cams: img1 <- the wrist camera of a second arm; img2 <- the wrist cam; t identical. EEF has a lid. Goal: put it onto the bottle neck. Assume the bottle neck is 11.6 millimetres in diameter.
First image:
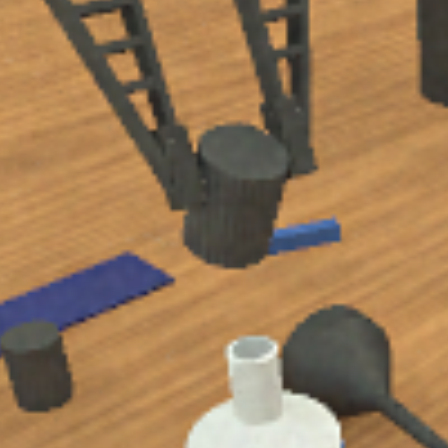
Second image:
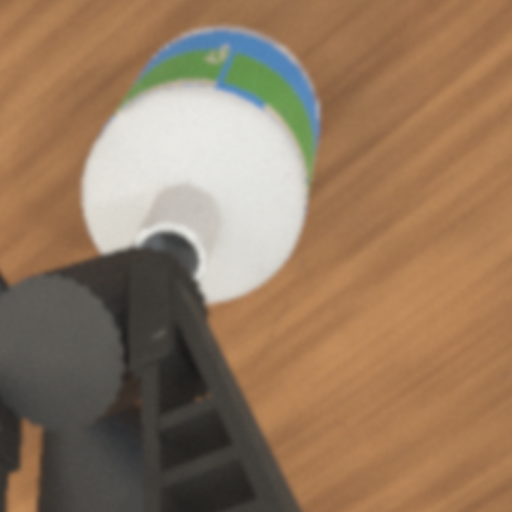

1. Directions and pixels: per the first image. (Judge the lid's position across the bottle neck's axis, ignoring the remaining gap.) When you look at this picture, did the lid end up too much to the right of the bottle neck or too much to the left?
left
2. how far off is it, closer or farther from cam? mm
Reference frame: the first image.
closer, 4.5 mm
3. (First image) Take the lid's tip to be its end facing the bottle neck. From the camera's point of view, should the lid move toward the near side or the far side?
Toward the far side.
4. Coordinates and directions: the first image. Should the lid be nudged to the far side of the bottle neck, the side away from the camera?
Yes
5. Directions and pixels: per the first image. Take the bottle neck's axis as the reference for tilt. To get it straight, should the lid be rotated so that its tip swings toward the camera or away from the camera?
Toward the camera
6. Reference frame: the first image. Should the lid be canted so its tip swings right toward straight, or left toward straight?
Right
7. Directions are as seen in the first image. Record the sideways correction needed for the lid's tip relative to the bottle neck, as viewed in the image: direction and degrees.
Right, 15°
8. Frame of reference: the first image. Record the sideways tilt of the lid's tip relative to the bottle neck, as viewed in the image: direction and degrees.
Left, 15°
